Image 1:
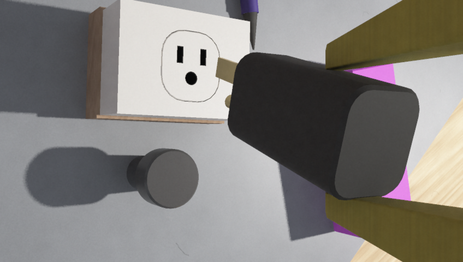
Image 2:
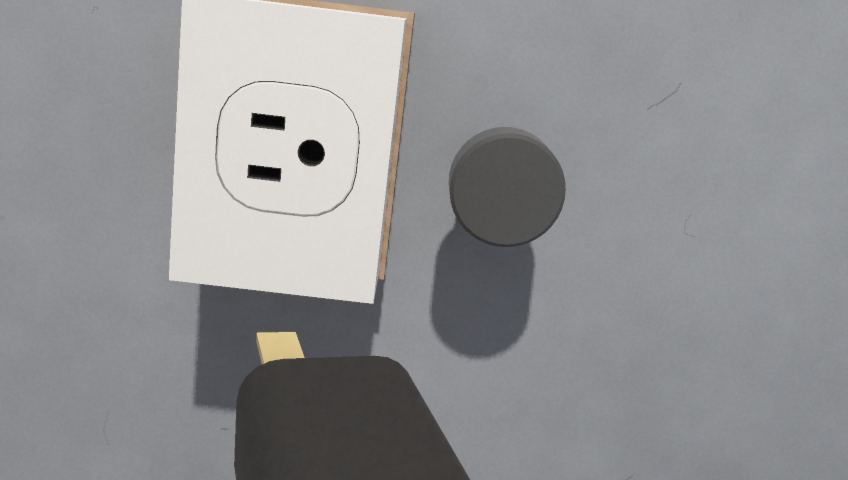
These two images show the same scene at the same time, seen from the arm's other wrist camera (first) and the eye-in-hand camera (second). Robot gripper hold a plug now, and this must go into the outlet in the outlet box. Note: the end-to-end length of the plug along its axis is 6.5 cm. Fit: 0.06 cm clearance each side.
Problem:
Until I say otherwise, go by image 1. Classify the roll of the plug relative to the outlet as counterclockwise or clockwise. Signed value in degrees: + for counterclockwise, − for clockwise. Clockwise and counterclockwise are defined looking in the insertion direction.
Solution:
2

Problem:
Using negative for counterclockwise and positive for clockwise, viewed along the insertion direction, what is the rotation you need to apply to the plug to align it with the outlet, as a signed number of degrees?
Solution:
+2°

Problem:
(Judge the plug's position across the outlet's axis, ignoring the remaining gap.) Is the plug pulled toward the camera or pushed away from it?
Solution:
pulled

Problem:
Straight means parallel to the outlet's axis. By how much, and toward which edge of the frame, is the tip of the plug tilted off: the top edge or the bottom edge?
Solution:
16° toward the top edge

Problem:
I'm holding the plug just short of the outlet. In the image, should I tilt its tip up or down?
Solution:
Down

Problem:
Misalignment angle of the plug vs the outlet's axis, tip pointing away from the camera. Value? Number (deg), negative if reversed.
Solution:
6

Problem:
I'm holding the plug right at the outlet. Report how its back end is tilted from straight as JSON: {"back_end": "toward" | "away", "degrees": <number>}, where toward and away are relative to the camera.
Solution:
{"back_end": "toward", "degrees": 6}
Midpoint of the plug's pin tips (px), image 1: [232, 83]
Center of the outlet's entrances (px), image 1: [191, 66]
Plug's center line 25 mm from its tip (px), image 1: [274, 101]
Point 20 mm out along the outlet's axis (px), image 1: [211, 61]
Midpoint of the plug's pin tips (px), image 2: [304, 369]
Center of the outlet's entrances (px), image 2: [287, 150]
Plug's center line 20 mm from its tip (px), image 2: [325, 429]
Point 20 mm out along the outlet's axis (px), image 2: [273, 164]
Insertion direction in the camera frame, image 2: [0.01, -0.26, 0.97]
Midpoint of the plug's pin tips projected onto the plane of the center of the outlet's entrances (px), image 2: [346, 249]
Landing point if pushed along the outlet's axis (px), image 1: [145, 97]

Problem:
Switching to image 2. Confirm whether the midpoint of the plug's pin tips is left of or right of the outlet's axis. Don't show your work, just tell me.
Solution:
Right

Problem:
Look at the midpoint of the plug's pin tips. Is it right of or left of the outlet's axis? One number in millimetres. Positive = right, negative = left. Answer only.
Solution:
13.8
